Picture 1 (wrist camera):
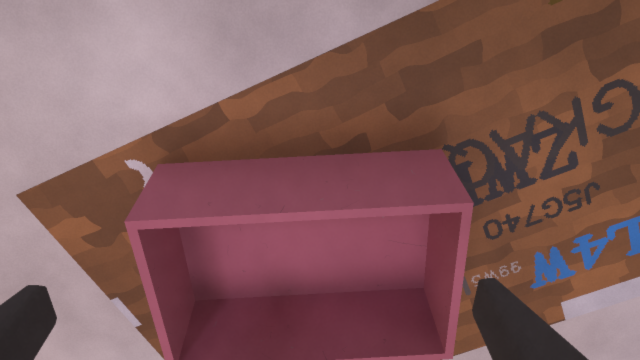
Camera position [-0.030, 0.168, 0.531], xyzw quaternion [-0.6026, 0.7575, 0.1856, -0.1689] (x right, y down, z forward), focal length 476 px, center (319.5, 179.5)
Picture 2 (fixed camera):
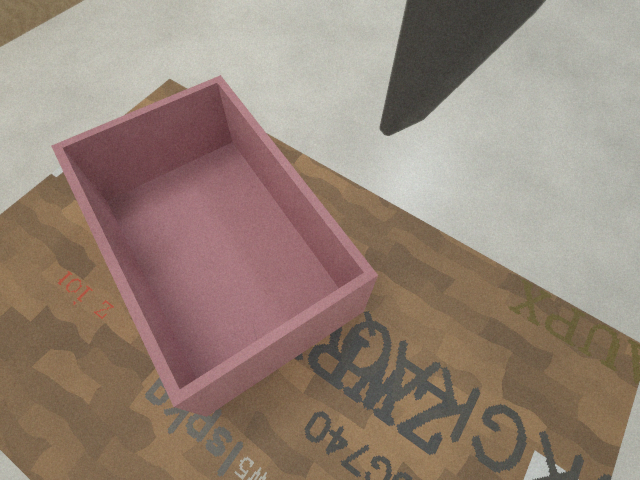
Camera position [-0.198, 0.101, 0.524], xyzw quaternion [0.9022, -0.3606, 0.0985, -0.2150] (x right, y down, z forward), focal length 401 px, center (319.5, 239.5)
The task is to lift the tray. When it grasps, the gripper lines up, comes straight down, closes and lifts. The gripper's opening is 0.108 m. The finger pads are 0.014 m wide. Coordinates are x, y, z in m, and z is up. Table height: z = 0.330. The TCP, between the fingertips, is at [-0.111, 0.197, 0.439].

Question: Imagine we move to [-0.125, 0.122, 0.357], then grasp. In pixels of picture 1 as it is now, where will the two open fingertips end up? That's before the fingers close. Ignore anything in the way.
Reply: [333, 149] and [595, 148]

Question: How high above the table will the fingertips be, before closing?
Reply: 0.027 m

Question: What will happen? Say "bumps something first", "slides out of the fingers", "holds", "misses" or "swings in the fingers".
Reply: misses

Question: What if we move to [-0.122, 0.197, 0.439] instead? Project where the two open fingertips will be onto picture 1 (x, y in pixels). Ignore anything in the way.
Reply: [71, 332] and [477, 325]

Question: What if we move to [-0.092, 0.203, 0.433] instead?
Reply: [1, 236] and [439, 231]

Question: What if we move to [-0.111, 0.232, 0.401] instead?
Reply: [6, 240] and [335, 236]

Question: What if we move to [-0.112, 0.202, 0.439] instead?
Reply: [33, 308] and [455, 301]
